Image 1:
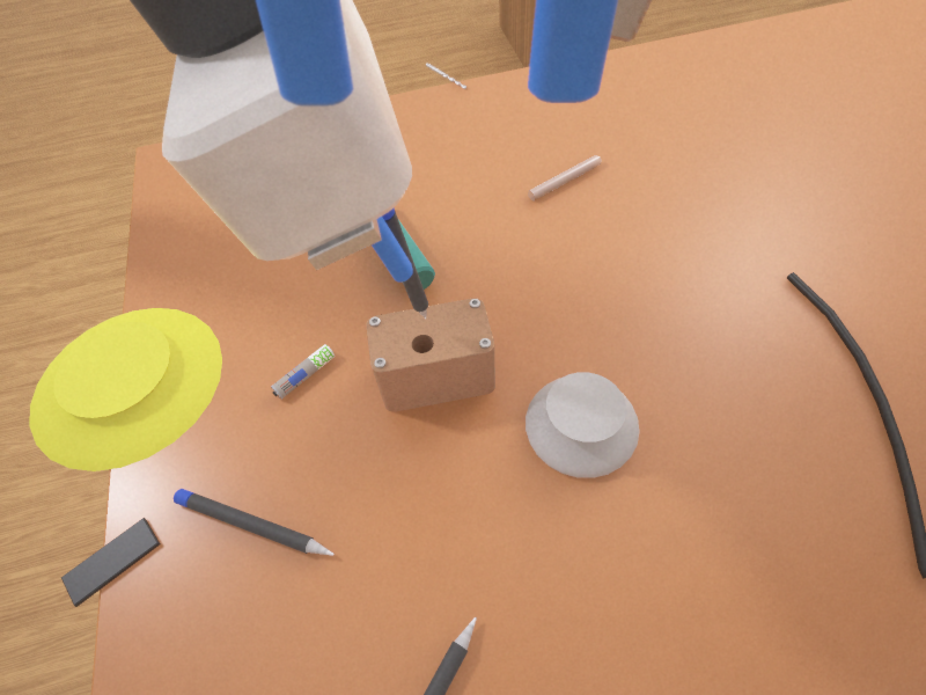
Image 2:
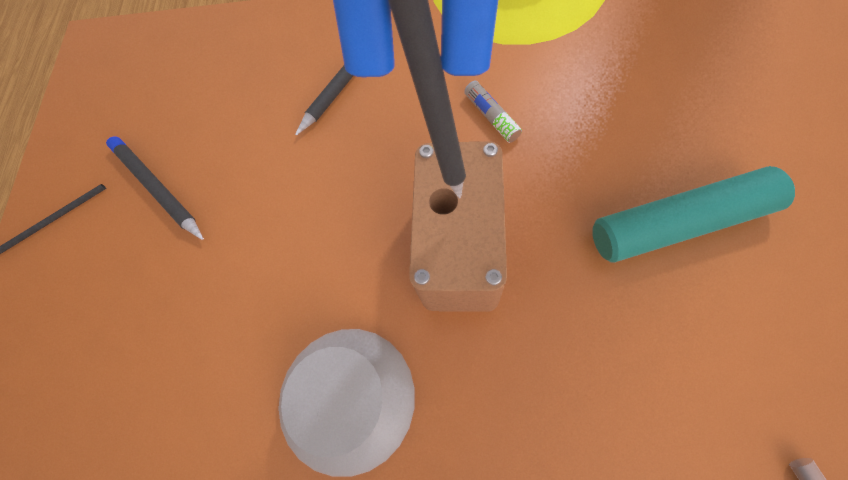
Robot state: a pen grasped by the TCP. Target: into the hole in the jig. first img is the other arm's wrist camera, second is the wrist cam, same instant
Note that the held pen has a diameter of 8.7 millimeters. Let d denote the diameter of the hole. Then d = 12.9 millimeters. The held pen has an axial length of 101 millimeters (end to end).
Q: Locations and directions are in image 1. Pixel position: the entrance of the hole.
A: (422,343)

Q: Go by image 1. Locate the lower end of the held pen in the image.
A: (425,318)

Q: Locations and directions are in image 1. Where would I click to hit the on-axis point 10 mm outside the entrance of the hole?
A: (420,333)

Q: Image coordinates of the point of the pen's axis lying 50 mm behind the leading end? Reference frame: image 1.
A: (406,268)

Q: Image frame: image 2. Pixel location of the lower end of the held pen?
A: (459,197)

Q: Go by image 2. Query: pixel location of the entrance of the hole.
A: (443,201)

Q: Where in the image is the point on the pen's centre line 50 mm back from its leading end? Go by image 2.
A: (436,109)

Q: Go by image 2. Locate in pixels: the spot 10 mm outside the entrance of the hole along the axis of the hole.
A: (442,191)

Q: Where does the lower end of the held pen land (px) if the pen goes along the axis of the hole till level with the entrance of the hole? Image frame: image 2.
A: (460,210)

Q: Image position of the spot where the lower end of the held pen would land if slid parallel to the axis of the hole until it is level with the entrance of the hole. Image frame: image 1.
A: (428,331)

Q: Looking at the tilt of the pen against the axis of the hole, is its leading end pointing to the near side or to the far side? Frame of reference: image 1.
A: Far side

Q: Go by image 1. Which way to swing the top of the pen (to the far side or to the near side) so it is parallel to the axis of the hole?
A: Far side

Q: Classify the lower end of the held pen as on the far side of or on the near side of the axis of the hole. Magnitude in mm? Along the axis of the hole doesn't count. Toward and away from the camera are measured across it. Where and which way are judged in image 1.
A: Far side, 7.5 mm

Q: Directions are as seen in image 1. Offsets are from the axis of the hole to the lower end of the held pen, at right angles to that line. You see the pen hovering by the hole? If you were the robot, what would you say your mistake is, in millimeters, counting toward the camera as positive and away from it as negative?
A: -7.5 mm

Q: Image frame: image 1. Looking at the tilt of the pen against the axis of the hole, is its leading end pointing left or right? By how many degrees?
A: Right, 6 deg
